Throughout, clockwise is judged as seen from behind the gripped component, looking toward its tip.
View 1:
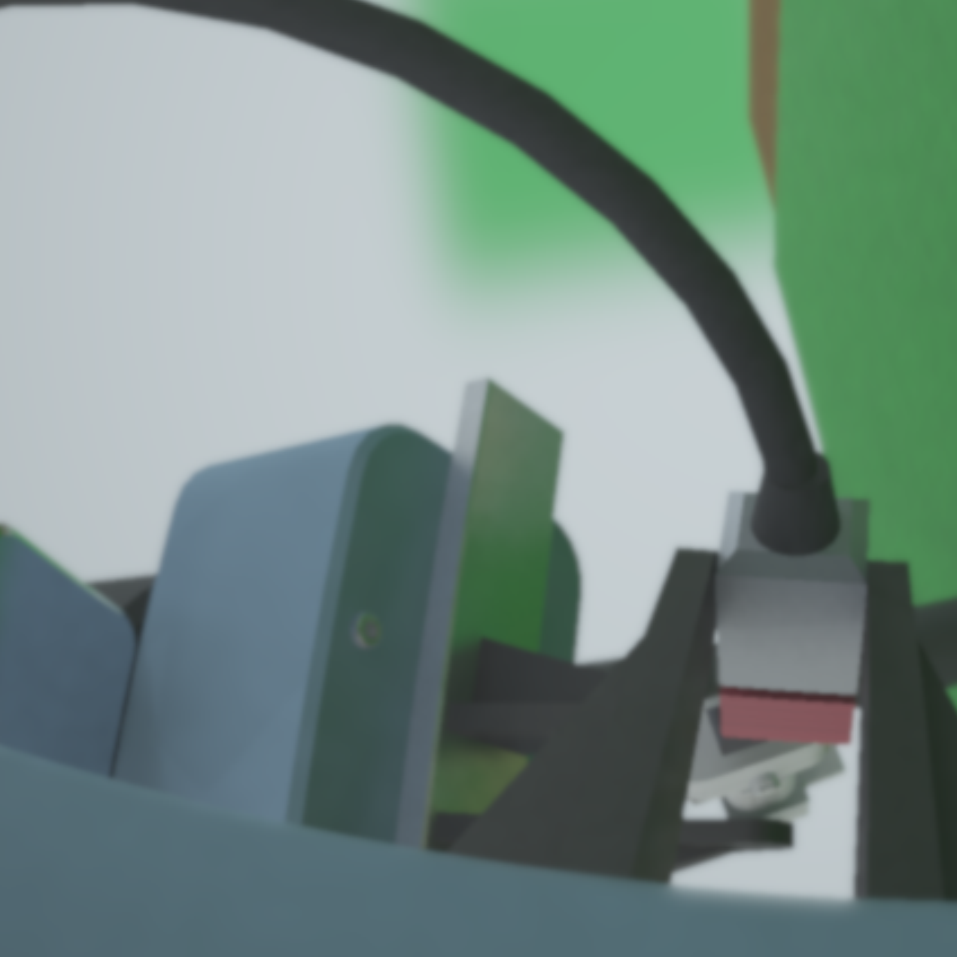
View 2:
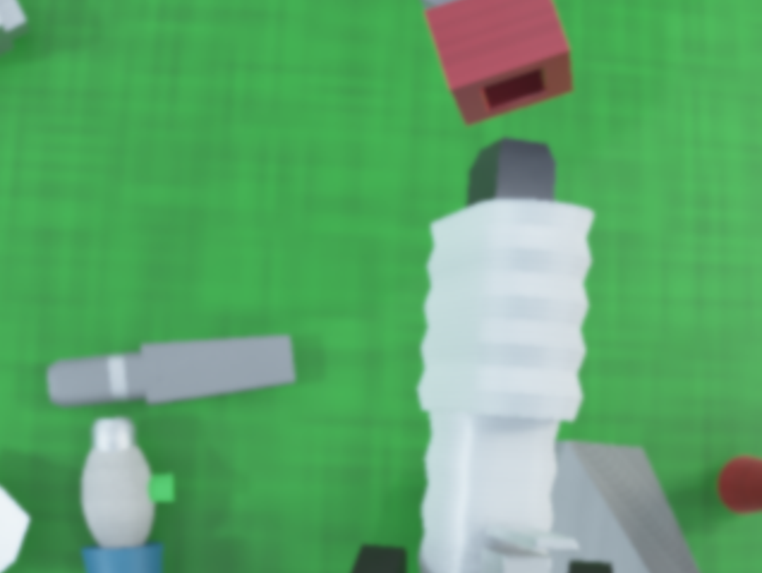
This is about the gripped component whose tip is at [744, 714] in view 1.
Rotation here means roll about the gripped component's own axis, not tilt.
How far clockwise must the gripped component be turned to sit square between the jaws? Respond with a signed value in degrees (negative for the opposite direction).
-21.6
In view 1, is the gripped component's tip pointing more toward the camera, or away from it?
Toward
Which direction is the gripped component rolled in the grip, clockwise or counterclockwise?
Clockwise
